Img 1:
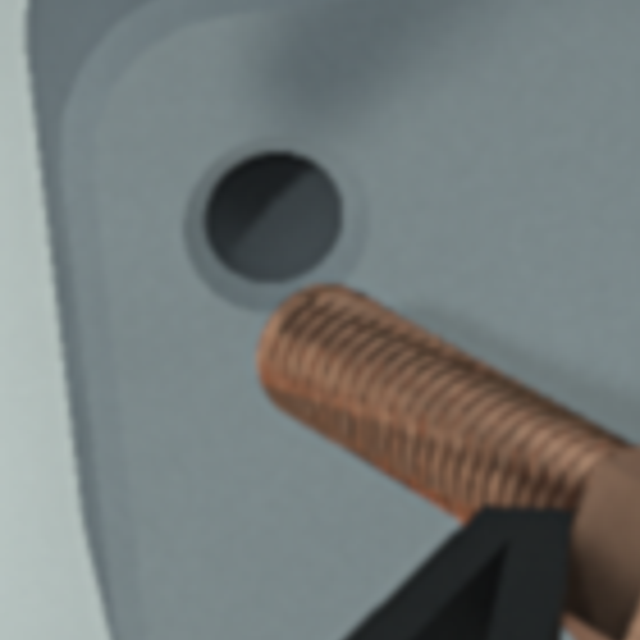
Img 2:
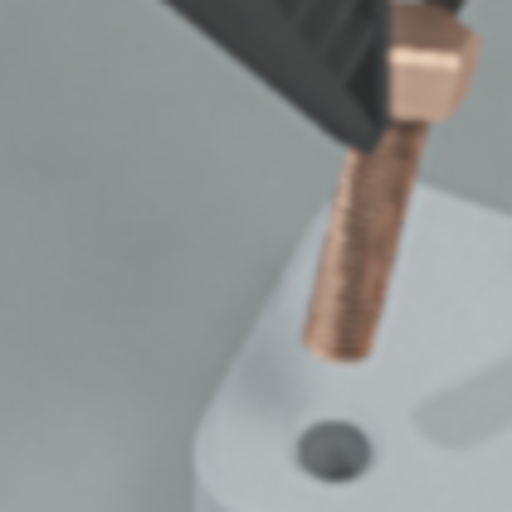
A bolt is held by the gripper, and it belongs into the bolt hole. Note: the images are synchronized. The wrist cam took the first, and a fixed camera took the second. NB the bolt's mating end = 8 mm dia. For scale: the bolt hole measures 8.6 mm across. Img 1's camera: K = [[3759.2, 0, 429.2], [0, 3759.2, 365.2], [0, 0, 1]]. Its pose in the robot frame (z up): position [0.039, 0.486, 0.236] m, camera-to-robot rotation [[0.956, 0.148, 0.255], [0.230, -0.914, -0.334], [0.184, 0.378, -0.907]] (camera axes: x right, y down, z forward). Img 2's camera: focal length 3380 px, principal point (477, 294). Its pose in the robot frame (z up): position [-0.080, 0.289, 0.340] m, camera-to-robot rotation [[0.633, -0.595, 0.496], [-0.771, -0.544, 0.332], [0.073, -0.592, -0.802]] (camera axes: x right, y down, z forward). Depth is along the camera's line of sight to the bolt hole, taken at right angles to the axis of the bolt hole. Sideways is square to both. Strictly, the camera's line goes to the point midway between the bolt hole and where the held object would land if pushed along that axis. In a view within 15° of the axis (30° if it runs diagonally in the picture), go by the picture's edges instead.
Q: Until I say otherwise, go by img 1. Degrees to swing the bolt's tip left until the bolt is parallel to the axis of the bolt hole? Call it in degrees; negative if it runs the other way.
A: -21.2
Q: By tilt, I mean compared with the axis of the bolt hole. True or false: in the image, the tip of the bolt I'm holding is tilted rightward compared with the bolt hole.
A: False
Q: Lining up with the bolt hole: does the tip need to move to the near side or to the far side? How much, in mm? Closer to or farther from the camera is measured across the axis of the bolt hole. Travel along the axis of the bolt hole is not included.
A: far side, 0.5 mm
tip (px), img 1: (314, 347)
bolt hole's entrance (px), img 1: (277, 225)
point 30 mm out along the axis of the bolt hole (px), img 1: (361, 421)
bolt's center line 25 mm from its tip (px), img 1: (576, 501)
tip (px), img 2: (336, 345)
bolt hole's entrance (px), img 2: (335, 443)
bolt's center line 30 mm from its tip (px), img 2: (395, 108)
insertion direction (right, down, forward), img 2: [-0.07, 0.59, 0.80]
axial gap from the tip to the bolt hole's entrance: 20.1 mm
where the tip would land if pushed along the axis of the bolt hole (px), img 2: (329, 448)
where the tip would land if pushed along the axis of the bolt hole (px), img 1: (262, 222)
